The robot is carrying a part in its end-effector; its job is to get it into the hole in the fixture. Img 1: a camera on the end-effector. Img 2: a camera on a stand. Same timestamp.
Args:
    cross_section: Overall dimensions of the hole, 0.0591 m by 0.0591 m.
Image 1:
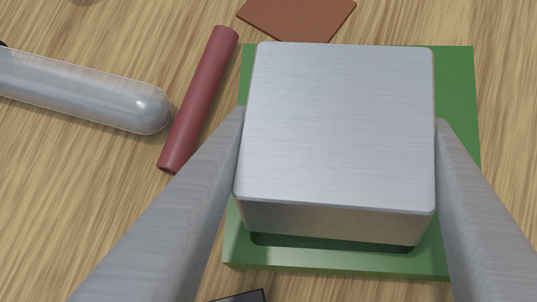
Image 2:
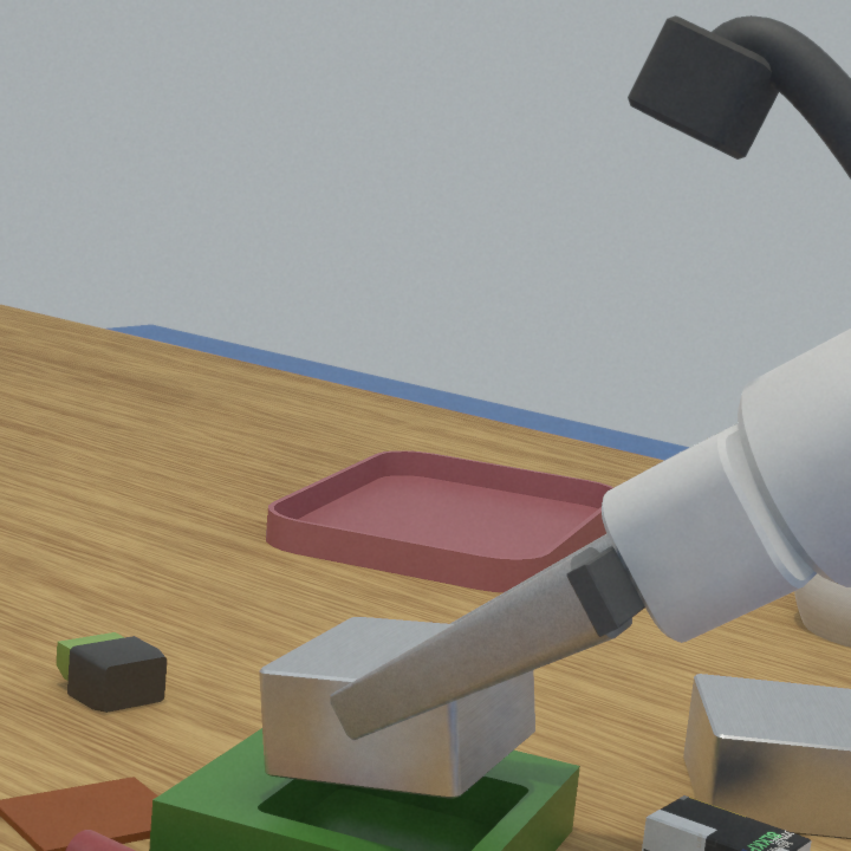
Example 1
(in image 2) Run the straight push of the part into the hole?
No. Tilt the part's tail end 8 degrees right and 2 degrees toward the camera, pivoting on its bottom. Twist it 2 degrees counterclockwise, as seen from its tail end. Then guide it straight in.

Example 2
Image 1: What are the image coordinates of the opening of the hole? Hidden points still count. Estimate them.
[333, 170]

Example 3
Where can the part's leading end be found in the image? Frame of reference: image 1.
[335, 160]

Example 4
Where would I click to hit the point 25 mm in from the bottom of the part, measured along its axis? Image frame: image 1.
[337, 124]

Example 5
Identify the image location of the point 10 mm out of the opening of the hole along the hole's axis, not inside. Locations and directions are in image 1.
[333, 162]

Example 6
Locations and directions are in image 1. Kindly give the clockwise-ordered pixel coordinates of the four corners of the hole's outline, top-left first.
[261, 97], [411, 101], [415, 254], [248, 245]

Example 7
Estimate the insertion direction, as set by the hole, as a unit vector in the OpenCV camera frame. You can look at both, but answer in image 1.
[0.10, 0.33, 0.94]

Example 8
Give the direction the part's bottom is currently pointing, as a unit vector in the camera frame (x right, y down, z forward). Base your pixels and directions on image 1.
[0.09, 0.46, 0.88]

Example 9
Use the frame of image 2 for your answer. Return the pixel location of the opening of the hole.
[397, 798]

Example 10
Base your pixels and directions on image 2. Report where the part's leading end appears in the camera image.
[403, 752]

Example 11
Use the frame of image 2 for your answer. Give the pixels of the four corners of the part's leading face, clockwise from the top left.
[264, 775], [358, 712], [535, 731], [456, 799]

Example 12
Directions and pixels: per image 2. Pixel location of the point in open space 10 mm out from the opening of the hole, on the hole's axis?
[400, 764]

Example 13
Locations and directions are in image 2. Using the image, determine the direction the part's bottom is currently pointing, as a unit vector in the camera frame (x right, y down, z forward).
[0.04, 0.99, 0.16]

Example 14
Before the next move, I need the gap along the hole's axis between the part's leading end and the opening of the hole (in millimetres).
13.3 mm

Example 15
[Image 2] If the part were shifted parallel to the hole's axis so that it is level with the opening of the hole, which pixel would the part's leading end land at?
[399, 798]

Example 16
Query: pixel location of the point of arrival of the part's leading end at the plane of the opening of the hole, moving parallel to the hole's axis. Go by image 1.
[334, 172]
